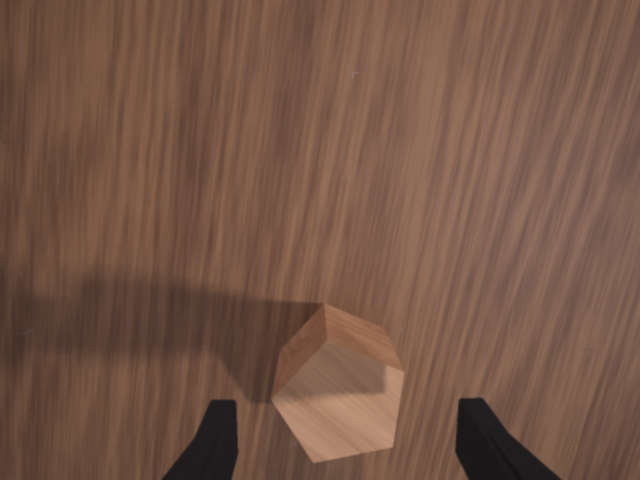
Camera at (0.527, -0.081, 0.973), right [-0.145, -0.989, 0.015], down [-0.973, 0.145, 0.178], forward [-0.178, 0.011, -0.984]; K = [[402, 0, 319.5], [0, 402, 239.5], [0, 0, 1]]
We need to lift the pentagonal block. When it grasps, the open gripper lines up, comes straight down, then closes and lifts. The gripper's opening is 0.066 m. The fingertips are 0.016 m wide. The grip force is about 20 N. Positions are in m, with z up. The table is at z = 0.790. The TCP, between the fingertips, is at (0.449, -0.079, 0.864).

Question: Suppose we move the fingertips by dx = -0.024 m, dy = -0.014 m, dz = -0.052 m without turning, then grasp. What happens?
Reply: A finger hits the pentagonal block on the way in.

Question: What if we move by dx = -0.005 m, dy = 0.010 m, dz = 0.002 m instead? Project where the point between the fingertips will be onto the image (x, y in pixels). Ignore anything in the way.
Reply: (316, 449)

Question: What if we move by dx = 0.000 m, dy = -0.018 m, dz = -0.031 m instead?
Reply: (386, 367)

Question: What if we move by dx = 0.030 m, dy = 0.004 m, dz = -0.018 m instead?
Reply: (318, 314)

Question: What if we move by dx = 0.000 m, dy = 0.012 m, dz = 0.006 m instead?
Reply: (308, 445)
